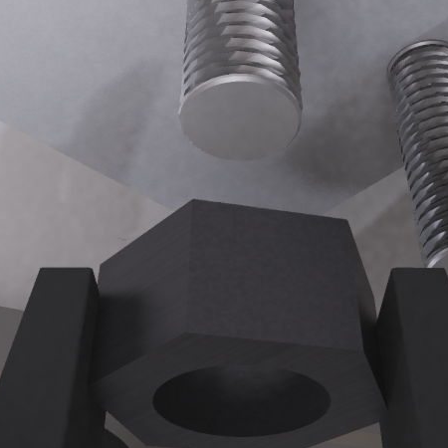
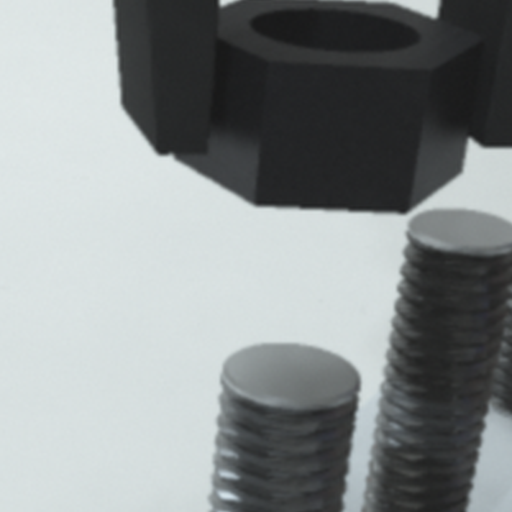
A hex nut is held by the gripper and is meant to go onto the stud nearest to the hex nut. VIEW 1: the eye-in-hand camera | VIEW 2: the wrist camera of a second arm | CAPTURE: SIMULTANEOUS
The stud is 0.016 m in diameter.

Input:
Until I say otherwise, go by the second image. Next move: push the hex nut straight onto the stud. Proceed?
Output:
Yes. It's lined up and straight, so push it straight on.
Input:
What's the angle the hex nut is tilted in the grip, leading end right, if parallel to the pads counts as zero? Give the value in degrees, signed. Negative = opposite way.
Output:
0
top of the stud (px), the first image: [240, 123]
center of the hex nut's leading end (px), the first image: [241, 278]
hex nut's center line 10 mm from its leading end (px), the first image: [241, 367]
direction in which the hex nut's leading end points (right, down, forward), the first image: [0.01, -0.76, 0.65]
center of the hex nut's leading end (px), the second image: [317, 168]
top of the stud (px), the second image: [292, 370]
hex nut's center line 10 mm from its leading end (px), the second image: [330, 67]
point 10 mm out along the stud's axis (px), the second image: [302, 284]
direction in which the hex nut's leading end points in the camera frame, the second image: [-0.05, 0.82, 0.57]
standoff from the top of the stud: 22.5 mm
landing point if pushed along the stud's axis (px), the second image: [292, 370]
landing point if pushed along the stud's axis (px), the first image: [240, 124]
